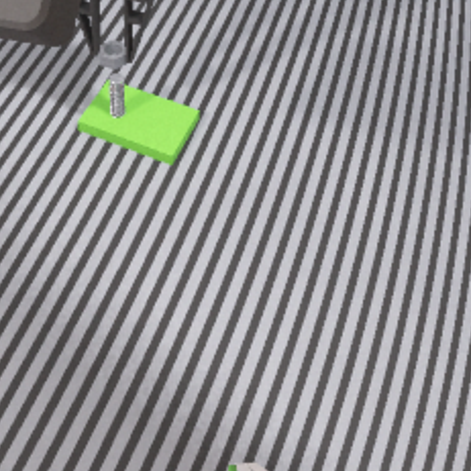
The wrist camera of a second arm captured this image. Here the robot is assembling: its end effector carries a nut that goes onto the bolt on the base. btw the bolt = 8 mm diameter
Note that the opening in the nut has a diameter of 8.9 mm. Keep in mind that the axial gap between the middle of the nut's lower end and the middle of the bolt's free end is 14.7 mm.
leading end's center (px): [113, 60]
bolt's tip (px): [116, 78]
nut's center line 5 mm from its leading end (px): [113, 52]
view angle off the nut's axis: 49°
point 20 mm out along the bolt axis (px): [115, 48]
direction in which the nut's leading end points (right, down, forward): [0.07, 0.63, 0.78]
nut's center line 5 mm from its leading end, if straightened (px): [113, 52]
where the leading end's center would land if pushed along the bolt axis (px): [114, 82]
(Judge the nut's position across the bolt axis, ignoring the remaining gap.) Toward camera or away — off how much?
2.6 mm toward the camera.
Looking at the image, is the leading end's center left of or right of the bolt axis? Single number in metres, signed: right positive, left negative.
-0.0011
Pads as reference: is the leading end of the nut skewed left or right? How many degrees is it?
Unclear from this view: probably between 19° left and 16° right. A closer look or another angle would help.
